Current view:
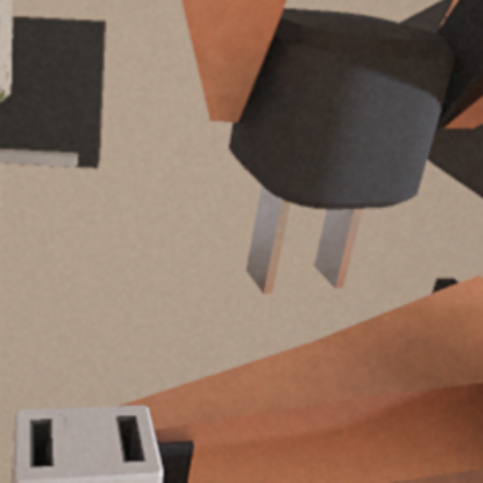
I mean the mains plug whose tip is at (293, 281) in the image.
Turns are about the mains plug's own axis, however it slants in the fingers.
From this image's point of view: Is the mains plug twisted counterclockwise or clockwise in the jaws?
Counterclockwise
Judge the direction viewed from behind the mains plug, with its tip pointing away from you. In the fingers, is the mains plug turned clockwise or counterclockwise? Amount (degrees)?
16 degrees counterclockwise
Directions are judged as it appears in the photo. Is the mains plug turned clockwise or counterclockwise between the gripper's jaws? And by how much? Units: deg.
16 degrees counterclockwise
